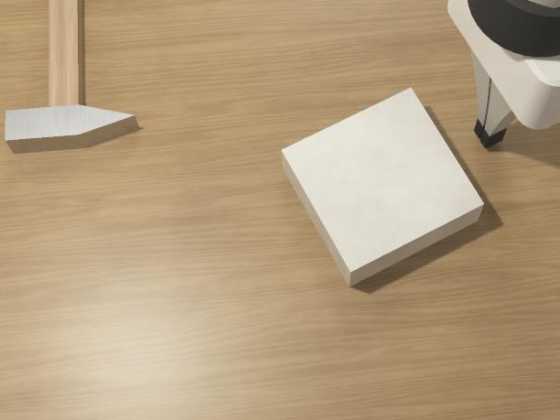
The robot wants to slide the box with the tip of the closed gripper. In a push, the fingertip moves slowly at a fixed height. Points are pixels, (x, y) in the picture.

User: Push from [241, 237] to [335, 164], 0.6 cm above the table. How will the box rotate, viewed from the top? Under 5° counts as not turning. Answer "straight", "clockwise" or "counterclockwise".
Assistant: clockwise
